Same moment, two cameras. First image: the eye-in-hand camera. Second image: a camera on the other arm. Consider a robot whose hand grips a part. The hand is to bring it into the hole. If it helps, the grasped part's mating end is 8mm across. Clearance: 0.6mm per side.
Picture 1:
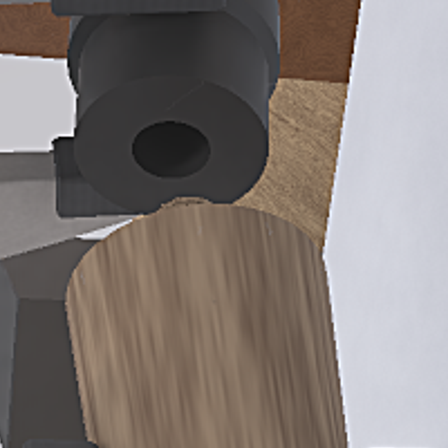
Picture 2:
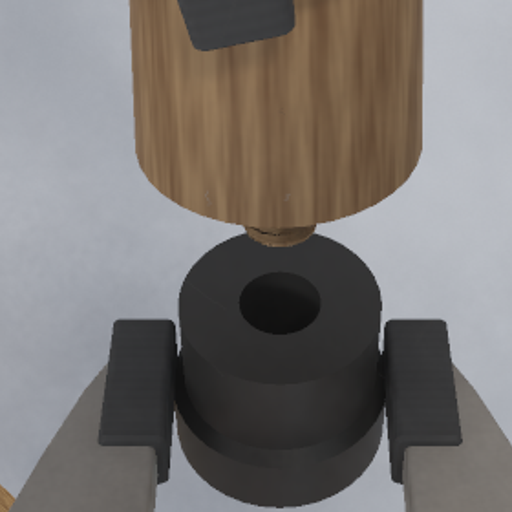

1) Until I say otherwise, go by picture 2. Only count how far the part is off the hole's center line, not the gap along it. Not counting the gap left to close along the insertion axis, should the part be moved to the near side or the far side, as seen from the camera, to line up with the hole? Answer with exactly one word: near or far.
near
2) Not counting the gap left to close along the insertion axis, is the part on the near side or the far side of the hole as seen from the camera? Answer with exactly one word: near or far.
far
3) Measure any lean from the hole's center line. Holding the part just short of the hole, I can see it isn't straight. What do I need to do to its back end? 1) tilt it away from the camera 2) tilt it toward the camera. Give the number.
2
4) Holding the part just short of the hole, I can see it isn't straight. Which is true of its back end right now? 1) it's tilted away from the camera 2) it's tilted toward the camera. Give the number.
1
